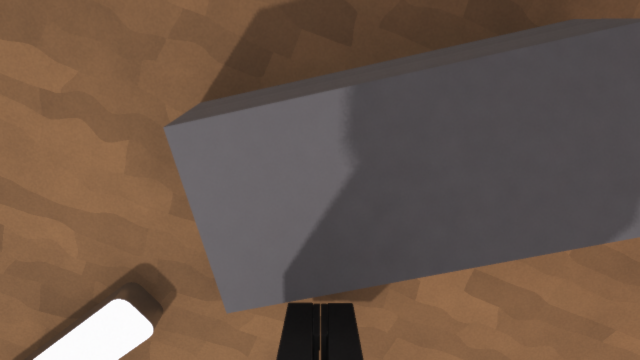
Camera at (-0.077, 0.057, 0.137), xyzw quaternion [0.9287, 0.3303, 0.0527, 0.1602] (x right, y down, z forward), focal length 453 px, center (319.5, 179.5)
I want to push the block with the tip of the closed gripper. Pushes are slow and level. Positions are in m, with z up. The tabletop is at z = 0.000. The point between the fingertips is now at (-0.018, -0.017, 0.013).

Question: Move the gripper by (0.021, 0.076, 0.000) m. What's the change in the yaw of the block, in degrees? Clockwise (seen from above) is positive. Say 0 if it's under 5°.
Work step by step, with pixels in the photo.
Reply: The push goes from (320, 326) to (540, 197).
In the photo, it goes mostly right.
The center of mass is at (404, 162).
The push's line passes below the center of mass.
Pushing right, below the center of mass, turns it counterclockwise.
Answer: -13
